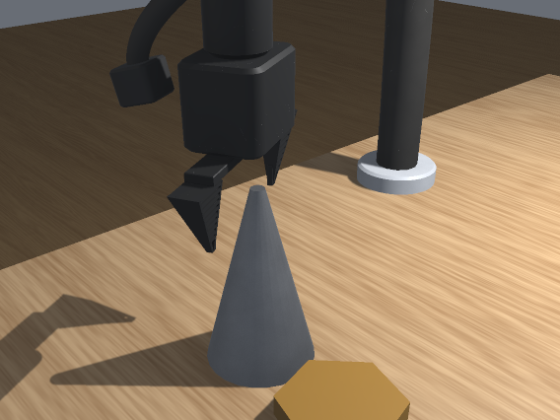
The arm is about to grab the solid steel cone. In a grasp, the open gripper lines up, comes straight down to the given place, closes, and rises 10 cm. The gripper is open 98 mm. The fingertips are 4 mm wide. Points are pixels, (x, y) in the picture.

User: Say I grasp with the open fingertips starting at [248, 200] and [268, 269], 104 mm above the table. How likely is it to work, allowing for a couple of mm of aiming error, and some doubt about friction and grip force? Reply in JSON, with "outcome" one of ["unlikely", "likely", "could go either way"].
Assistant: {"outcome": "could go either way"}
